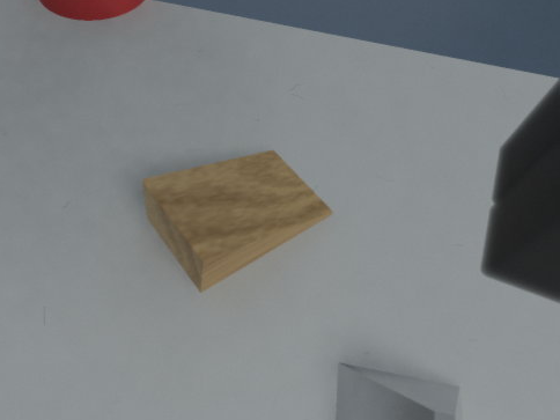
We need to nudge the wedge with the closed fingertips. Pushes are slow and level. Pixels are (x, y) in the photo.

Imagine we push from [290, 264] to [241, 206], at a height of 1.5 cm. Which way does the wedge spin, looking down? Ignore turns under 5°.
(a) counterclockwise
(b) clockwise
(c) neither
a
